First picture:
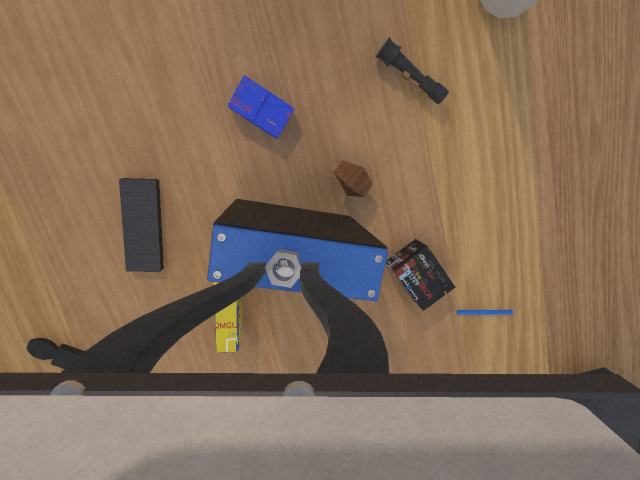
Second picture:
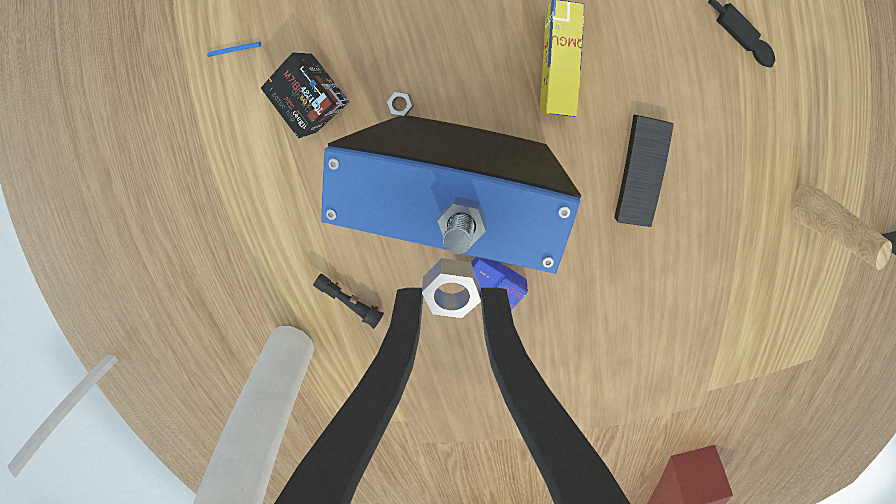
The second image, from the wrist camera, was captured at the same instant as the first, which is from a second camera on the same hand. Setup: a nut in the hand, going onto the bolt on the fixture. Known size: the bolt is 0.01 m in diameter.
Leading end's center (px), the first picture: [285, 266]
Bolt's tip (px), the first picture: [285, 274]
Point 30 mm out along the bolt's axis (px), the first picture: [286, 295]
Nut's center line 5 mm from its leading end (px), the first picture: [284, 268]
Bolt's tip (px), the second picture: [457, 241]
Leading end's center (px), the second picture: [451, 280]
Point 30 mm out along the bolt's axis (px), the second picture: [443, 289]
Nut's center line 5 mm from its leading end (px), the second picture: [451, 289]
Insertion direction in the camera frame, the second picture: [0.14, -0.44, 0.89]
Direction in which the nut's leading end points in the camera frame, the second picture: [0.00, -0.53, 0.85]
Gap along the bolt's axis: 11.4 mm
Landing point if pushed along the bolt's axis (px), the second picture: [456, 263]
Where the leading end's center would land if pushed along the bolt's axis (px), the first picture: [285, 259]
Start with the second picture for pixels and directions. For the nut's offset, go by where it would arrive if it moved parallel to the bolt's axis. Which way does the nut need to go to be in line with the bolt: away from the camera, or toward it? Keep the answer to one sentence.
It needs to go toward the camera.
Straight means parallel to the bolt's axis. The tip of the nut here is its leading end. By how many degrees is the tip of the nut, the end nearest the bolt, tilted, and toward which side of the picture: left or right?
9° to the left
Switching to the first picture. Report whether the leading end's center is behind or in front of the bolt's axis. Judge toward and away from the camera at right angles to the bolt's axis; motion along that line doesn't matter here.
In front
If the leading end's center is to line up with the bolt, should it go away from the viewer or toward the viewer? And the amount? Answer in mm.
8.3 mm away
